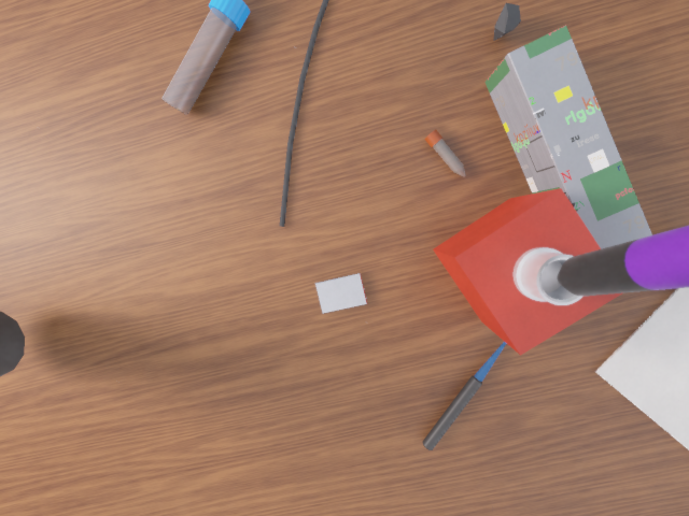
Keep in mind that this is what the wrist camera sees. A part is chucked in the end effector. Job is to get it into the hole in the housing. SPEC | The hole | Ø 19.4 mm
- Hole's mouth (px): (563, 280)
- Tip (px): (566, 278)
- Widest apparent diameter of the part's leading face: 19 px
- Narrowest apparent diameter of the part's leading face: 17 px
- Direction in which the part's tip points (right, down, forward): [0.02, 0.16, 0.99]
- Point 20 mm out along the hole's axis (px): (588, 287)
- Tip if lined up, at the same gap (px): (566, 281)
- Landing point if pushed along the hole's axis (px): (562, 277)

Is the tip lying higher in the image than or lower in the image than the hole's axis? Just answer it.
Higher

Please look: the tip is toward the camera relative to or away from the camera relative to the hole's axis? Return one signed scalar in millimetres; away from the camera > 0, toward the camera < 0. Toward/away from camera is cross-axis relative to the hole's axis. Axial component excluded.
-0.5
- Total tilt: 15 degrees
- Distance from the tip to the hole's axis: 1.3 mm
